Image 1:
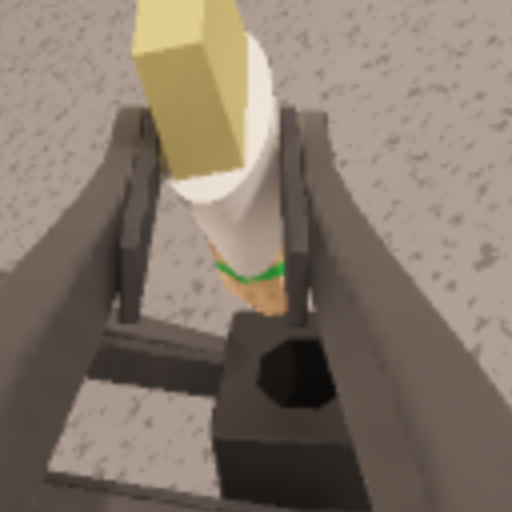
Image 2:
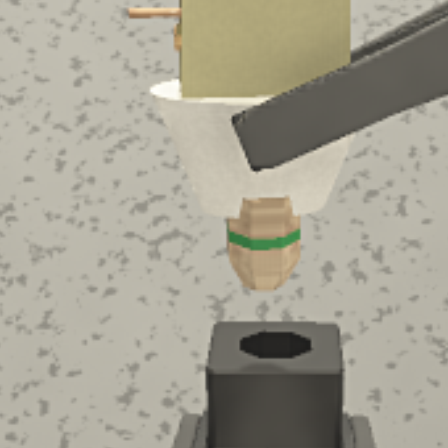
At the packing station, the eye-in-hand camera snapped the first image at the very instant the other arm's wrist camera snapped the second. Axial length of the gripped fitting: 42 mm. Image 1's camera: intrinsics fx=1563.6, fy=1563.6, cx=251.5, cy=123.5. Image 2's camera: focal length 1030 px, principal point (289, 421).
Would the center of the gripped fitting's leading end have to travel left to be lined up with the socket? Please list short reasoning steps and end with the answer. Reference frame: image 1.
Tip at (277, 295), socket at (304, 372)
Gap along the axis ≈ 10.5 mm
Pushed straight in, it lands at (285, 359)
Its miss has a component of 17.3 px left
Scale that way ≈ 8.84 px/mm
Offset = 17.3 / 8.84 = 2.0 mm
So: No
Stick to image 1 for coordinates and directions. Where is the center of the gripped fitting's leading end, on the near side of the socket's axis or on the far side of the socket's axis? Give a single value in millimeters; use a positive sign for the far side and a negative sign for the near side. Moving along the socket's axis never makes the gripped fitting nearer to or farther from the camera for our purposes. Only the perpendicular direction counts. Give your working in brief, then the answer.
Image 1: tip at (277, 295), socket at (304, 372)
Image 2: tip at (263, 281), socket at (275, 344)
Let g be the gap along the axis, d the offset away from image 1's camera, and s the offset to the right in image 1
s ≈ -2.0 mm
In image 1 it looks 8.6 mm out along the axis: 0.66 g + 0.75 d + 0.01 s = 8.6
In image 2 it looks 8.8 mm out along the axis: 0.92 g - 0.07 d + 0.37 s = 8.8
Solving: g = 10.5 mm, d = 2.2 mm
So: 2.2
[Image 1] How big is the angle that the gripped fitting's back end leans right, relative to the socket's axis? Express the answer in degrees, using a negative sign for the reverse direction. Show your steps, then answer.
Tip at (277, 295)
30 mm back along its center line: (205, 83)
If it were straight, that would be at (251, 80)
The difference has a component of 47.0 px left
At about 10.26 px/mm, that's 47.0 / 10.26 = 4.6 mm
Its back end leans asin(4.6 / 30) = 9° that way, so its tip points right
So: -9
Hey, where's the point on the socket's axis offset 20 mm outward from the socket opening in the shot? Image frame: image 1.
(290, 244)
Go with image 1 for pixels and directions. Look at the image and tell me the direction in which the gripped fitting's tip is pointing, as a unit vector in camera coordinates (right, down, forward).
[0.25, 0.76, 0.61]
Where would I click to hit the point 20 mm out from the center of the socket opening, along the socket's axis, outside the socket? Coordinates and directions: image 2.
(276, 209)
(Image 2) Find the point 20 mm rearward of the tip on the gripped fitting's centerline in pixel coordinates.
(263, 141)
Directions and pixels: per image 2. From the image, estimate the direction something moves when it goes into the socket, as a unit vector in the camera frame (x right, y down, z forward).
[-0.01, 0.89, 0.45]
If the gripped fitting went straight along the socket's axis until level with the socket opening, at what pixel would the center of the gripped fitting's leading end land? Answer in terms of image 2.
(263, 350)
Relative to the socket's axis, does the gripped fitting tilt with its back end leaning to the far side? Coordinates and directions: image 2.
No
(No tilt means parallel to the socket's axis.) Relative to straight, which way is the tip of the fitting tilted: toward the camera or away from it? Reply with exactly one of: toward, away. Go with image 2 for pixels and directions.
away
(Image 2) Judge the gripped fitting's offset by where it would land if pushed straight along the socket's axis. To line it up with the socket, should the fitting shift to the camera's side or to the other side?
the other side
